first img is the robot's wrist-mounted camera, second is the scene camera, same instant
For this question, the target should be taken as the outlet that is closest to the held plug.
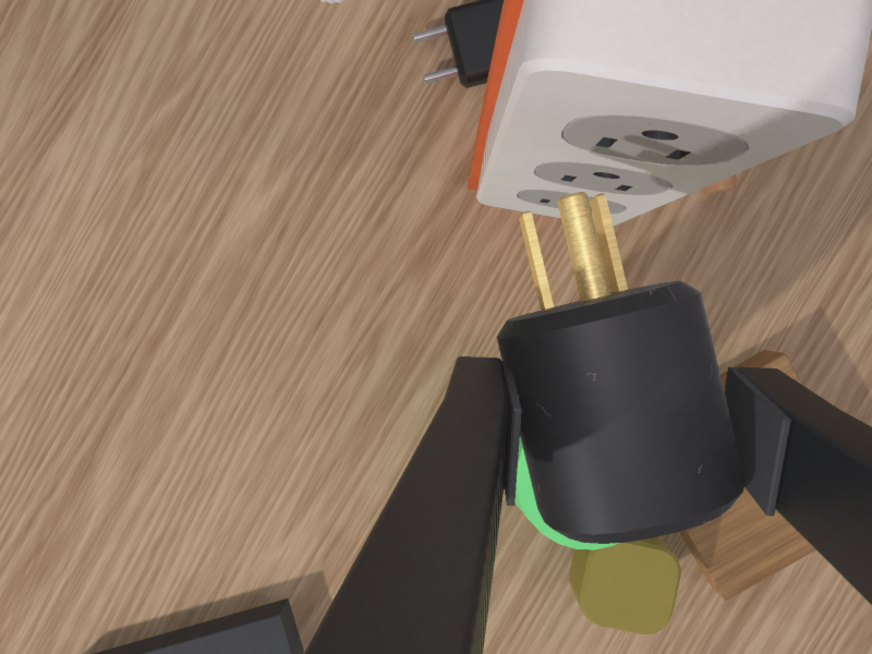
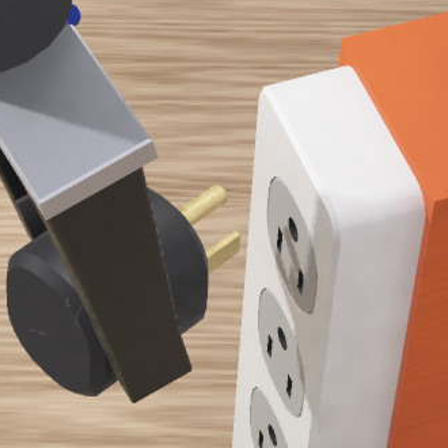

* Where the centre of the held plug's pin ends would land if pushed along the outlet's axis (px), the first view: (578, 125)
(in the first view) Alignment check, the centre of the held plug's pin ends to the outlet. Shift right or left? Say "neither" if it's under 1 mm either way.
Right
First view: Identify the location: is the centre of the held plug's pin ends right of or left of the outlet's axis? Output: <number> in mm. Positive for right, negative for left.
-11.9
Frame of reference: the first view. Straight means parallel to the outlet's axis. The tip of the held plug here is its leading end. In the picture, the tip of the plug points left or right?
left
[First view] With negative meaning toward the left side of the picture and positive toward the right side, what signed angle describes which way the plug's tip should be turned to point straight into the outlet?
+23°
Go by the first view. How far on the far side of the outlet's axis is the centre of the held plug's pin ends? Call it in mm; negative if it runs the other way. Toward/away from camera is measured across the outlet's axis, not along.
-5.5
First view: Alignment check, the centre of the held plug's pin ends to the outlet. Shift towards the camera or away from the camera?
Away
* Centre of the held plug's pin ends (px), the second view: (220, 209)
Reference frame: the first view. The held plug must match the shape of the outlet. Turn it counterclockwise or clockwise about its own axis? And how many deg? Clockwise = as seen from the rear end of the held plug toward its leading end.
0°
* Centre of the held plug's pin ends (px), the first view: (565, 200)
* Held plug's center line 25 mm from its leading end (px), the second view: (139, 266)
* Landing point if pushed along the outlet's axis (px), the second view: (271, 196)
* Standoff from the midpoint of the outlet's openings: 12.4 mm
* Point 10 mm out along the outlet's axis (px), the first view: (639, 201)
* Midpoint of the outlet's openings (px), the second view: (291, 246)
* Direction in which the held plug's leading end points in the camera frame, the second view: [0.75, -0.51, 0.43]
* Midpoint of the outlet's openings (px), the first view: (650, 142)
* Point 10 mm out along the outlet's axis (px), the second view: (249, 257)
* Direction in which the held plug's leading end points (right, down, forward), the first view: [-0.23, -0.97, -0.02]
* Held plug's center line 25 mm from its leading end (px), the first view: (600, 348)
